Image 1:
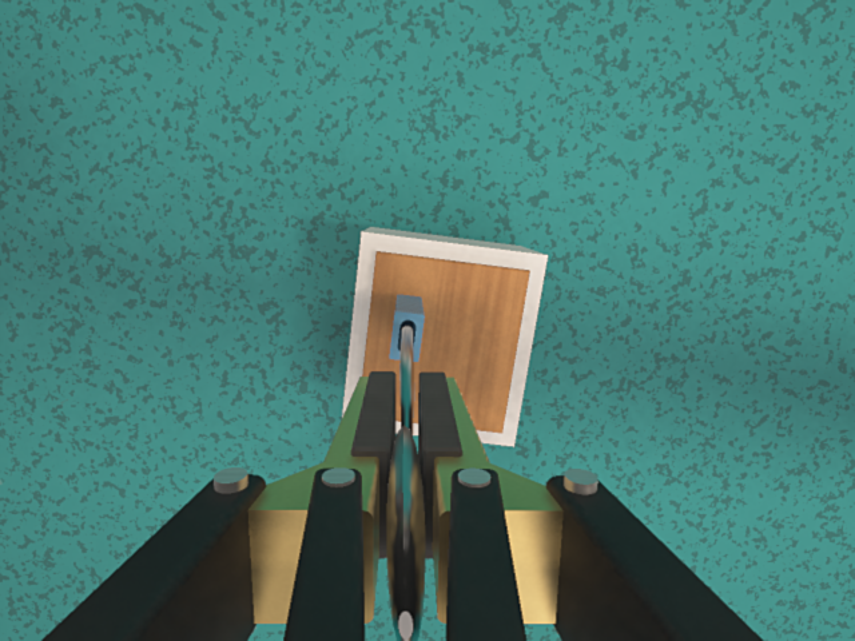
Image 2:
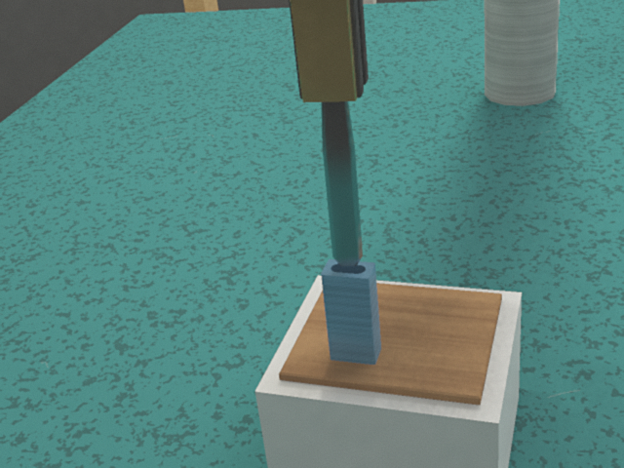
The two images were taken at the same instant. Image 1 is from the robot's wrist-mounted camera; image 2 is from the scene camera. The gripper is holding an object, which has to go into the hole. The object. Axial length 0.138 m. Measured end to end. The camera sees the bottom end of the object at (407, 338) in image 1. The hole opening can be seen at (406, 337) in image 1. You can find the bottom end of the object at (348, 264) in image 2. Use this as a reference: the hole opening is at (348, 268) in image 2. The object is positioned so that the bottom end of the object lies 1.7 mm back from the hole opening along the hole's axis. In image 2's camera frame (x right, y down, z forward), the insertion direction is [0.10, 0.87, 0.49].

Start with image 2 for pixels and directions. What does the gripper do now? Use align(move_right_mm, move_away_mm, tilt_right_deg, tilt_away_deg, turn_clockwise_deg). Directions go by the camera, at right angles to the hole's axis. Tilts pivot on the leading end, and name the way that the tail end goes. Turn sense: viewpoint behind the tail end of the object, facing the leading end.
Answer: align(-0.2, -0.2, 0, 0, 9)
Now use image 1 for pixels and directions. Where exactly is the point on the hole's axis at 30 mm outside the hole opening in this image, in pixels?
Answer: (406, 359)
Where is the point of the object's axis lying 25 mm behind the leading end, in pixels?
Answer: (407, 357)
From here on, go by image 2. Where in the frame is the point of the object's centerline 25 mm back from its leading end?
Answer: (343, 206)
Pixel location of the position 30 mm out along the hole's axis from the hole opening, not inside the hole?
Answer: (341, 198)
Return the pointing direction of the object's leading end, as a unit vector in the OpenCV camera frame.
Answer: [0.09, 0.87, 0.49]
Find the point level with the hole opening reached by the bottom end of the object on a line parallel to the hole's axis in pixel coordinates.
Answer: (348, 268)
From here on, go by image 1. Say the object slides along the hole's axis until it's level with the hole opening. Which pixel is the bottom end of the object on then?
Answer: (407, 337)
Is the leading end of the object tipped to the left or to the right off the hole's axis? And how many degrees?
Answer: 0°
